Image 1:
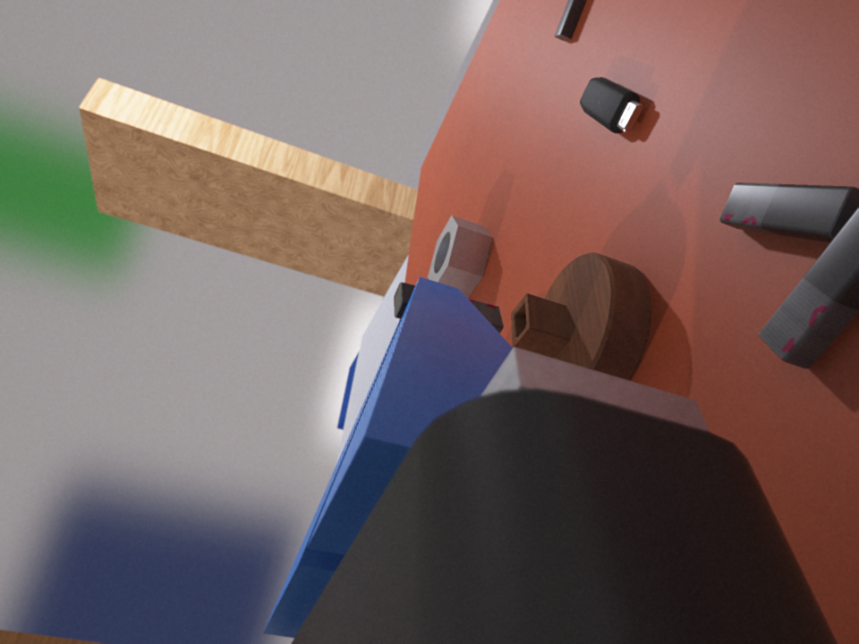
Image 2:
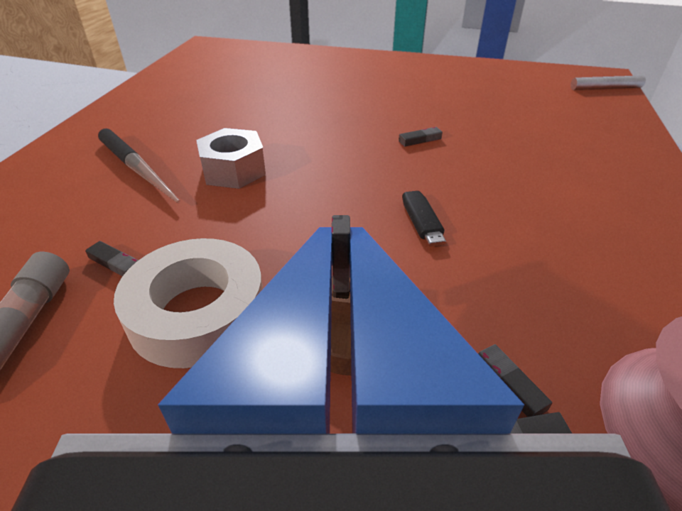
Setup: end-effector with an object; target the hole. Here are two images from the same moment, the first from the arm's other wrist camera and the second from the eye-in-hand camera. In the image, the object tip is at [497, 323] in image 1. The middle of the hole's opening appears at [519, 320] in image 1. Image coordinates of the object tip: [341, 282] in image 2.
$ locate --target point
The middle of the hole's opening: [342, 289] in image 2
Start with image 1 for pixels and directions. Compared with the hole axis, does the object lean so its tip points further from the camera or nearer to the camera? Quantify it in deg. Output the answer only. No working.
3 degrees further
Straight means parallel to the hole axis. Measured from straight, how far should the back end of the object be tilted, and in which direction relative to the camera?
3°, away from the camera
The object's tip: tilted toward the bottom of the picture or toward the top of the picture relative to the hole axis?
Up
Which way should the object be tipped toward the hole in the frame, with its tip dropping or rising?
dropping
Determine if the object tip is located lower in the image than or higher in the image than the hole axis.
Lower
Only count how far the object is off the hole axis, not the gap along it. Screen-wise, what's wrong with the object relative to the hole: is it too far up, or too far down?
It's too far down on the screen.
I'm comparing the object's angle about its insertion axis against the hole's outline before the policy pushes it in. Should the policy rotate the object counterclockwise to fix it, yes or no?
No.
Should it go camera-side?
No.
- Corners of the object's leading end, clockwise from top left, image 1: [499, 305], [504, 327], [494, 342], [490, 320]
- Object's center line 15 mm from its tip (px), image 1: [440, 309]
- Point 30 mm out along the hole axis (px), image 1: [407, 285]
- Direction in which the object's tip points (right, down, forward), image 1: [0.93, 0.22, 0.30]
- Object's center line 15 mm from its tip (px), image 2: [341, 250]
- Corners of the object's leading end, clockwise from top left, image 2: [333, 273], [349, 273], [349, 292], [332, 292]
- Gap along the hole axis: 6.5 mm
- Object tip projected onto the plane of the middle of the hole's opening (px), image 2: [341, 296]
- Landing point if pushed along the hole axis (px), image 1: [520, 330]
